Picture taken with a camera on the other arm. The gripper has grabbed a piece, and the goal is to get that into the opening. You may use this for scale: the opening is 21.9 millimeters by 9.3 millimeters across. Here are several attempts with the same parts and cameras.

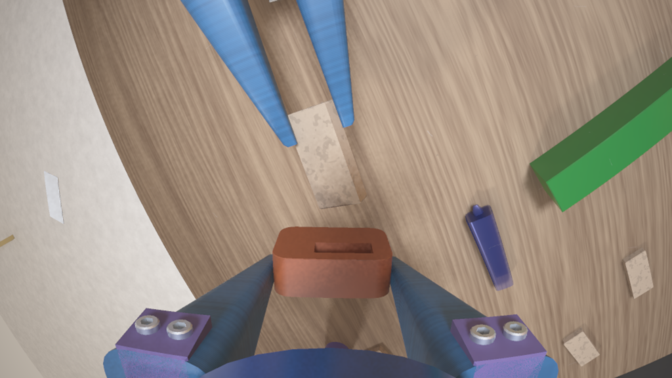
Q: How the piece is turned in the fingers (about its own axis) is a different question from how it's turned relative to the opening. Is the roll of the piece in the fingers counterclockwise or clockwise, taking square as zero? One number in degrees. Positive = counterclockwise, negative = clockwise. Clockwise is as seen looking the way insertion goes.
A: -28
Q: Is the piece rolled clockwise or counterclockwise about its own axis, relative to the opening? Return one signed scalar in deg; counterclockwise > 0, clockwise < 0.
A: -30
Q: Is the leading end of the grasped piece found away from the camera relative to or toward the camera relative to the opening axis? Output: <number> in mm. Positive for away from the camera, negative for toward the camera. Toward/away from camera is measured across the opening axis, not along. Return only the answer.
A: 9
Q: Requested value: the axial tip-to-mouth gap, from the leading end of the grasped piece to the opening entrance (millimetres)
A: 15

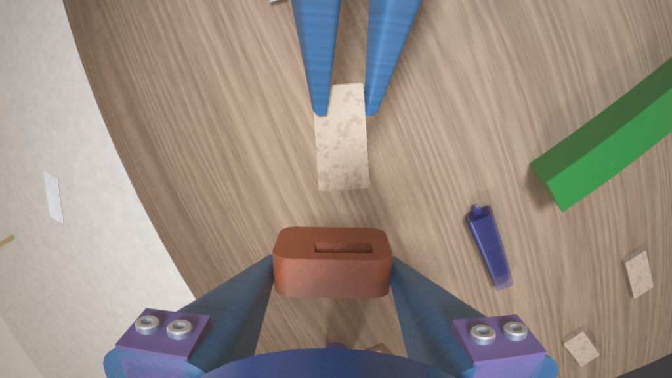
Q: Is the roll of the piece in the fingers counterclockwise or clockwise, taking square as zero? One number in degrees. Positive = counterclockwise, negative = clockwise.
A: -28
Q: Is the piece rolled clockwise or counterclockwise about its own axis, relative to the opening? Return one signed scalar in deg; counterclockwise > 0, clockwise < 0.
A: -7
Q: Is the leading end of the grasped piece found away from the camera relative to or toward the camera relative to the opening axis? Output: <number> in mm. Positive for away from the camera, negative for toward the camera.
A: 5
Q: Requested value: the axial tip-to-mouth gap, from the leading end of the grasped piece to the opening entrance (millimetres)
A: 22

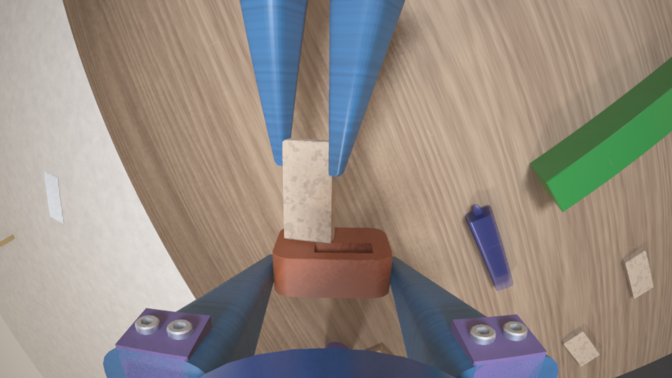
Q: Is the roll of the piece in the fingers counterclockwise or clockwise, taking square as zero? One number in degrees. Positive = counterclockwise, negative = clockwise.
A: 17
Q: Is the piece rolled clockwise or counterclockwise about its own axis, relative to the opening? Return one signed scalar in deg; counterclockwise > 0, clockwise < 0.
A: -13
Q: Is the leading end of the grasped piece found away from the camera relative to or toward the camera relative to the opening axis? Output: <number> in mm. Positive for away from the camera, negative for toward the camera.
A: 7
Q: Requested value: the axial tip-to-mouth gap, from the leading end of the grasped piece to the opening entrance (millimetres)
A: 1

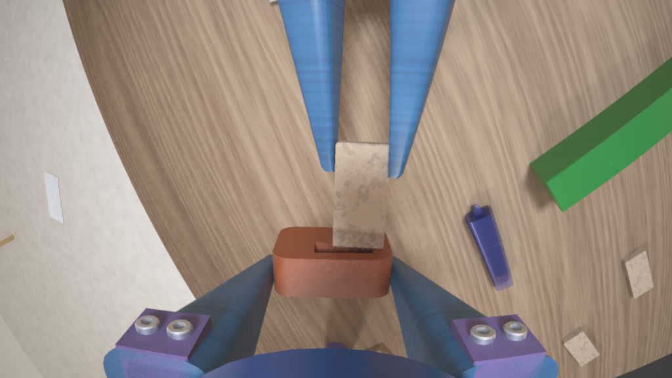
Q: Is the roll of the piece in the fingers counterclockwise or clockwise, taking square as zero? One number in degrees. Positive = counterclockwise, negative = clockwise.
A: 16
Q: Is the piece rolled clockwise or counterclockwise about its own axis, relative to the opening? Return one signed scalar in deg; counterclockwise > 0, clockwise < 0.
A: -4
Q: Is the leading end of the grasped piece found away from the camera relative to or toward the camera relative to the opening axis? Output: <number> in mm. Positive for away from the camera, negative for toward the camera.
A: 0
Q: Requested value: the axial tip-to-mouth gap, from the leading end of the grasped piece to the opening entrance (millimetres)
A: 1

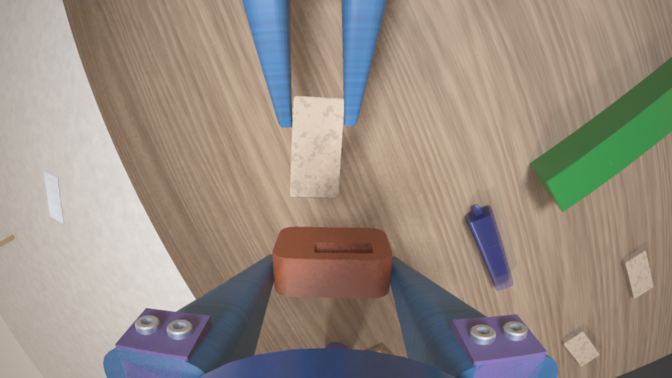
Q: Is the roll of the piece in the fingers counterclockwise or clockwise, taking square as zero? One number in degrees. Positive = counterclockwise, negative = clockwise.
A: 7
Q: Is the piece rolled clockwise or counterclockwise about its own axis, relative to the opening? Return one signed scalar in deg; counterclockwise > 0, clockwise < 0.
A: 7
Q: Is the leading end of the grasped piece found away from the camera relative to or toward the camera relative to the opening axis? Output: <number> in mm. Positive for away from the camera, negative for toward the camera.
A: 13
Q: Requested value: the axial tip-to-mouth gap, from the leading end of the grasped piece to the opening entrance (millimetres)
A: 16
